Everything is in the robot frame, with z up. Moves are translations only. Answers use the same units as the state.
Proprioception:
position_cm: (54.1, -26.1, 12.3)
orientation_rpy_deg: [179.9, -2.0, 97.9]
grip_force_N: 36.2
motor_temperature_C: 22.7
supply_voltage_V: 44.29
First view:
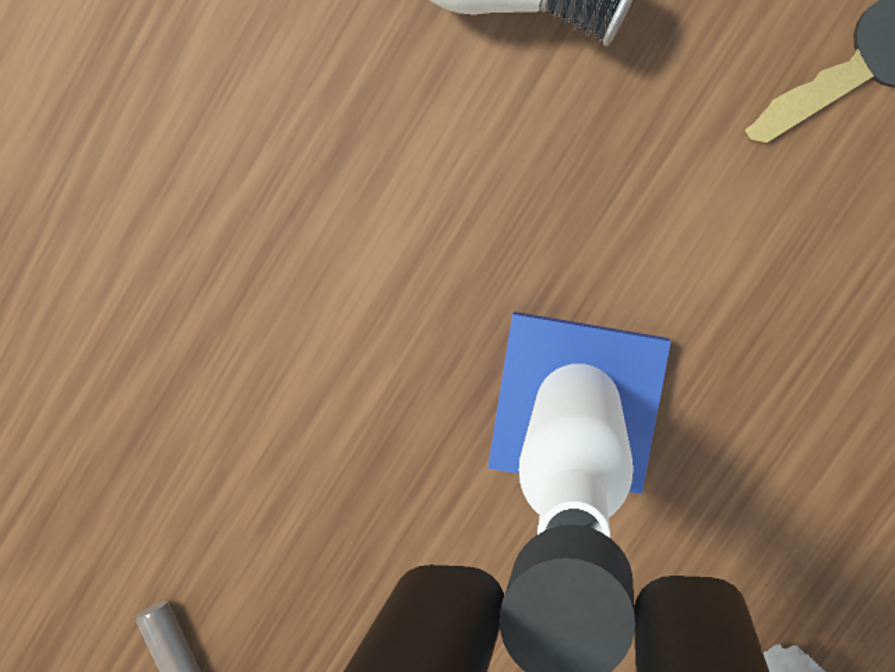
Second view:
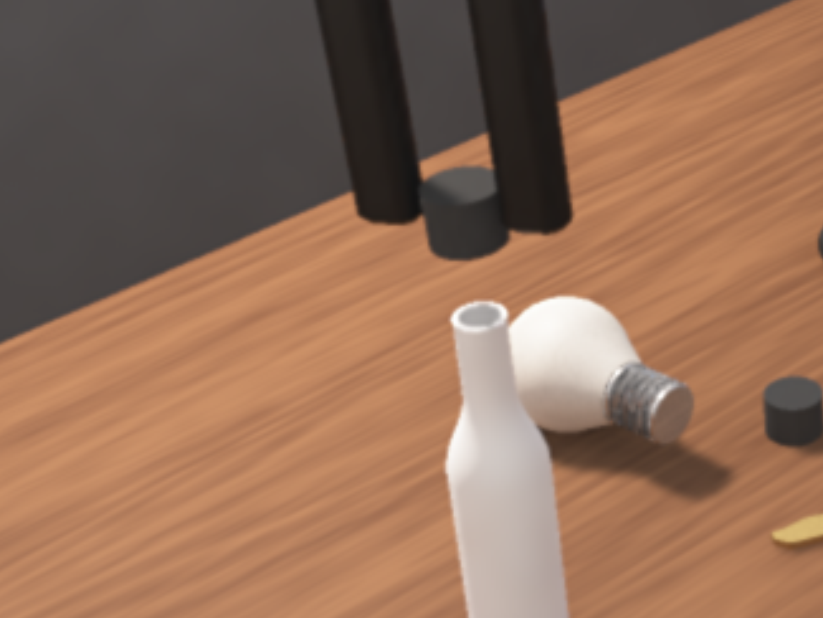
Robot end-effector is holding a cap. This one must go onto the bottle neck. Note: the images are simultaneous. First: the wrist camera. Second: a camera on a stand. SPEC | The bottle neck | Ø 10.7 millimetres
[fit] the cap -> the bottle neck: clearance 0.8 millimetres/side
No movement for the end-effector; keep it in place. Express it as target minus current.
(0.0, 0.0, 0.0)
